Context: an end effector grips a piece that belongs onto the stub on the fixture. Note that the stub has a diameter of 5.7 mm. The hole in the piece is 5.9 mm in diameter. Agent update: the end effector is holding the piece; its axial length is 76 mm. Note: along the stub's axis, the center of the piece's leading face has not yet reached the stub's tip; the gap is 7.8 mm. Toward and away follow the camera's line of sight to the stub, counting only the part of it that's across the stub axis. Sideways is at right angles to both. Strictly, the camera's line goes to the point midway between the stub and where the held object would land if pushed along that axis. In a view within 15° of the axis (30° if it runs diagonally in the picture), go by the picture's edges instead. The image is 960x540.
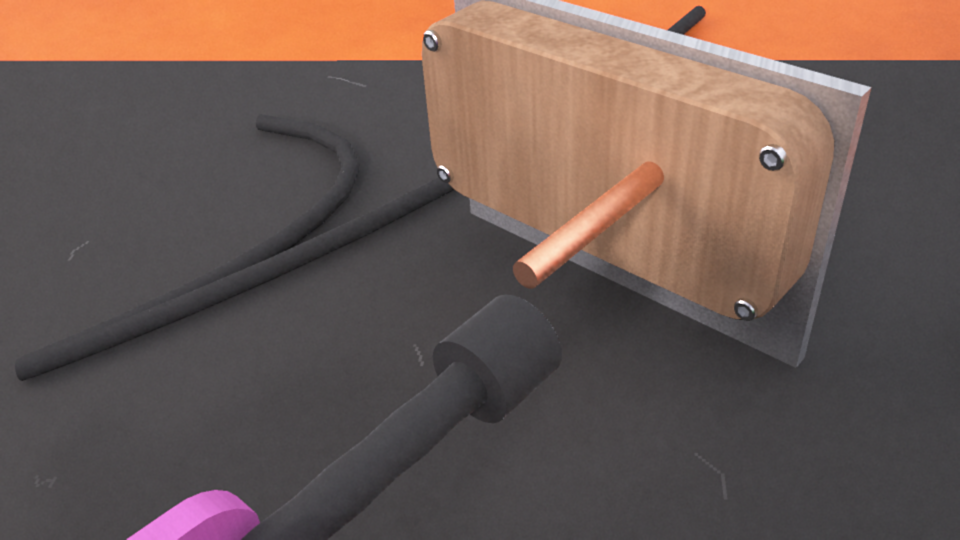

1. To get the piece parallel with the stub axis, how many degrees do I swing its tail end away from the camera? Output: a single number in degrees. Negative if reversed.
0
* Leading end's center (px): (525, 333)
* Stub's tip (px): (525, 275)
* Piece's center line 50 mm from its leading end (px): (304, 524)
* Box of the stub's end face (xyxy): [513, 261, 537, 288]
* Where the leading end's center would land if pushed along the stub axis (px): (553, 310)
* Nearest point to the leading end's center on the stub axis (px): (496, 297)
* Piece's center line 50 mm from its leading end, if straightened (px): (303, 523)
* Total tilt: 0 degrees
